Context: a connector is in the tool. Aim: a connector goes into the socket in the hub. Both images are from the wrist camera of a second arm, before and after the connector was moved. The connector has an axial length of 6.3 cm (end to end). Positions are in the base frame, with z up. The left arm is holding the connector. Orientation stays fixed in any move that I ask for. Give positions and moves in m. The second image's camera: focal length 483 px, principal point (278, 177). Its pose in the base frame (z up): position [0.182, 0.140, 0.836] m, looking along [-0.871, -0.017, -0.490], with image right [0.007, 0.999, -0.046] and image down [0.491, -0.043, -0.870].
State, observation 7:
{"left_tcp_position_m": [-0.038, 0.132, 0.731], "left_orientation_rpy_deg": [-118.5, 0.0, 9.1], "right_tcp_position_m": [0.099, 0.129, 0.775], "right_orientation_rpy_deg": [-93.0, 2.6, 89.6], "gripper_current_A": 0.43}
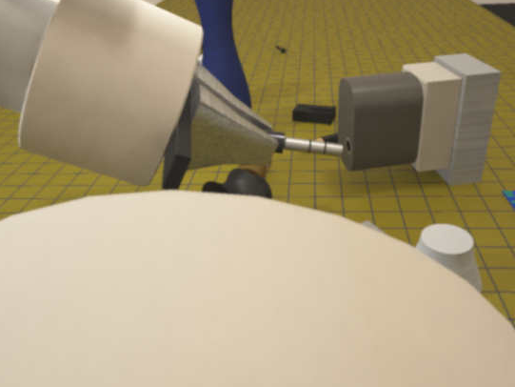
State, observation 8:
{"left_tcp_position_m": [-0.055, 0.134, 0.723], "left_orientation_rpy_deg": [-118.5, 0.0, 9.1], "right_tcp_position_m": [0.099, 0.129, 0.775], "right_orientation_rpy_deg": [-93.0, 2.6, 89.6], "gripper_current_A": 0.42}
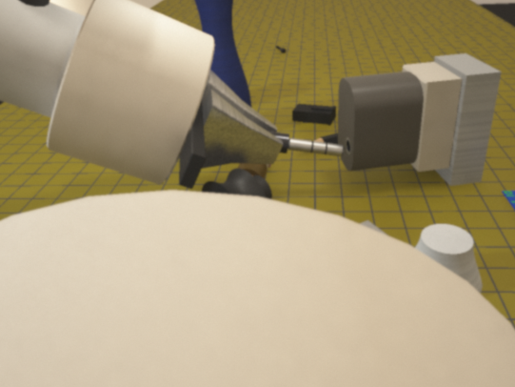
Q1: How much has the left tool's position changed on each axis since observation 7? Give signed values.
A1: [-0.017, 0.002, -0.008]

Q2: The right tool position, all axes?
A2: [0.099, 0.129, 0.775]
